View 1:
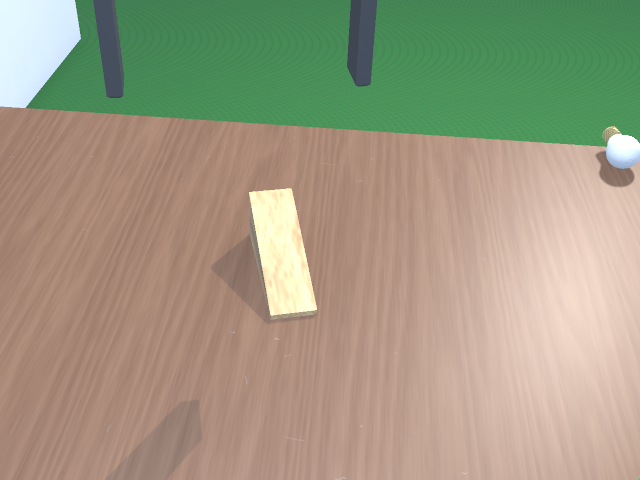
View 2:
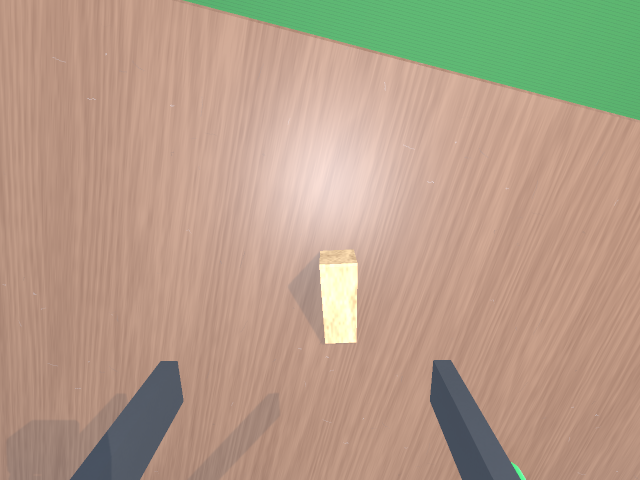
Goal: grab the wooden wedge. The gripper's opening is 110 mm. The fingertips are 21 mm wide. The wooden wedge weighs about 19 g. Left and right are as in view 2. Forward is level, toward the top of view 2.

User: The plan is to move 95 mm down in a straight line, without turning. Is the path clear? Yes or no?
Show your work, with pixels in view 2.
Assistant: Path of the gripper's tip: [305, 378] to [313, 289]
Height above the table: 109 mm to 14 mm
Nothing is in the way.
Answer: Yes
